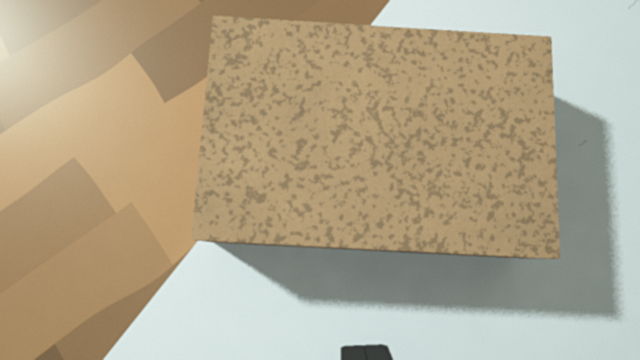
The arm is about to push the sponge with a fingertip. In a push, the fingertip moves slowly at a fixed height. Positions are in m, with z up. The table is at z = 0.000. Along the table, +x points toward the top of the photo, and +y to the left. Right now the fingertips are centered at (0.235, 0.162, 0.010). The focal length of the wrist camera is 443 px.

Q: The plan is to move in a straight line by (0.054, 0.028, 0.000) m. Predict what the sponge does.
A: It slides, and turns clockwise by about 25° (seen from above).
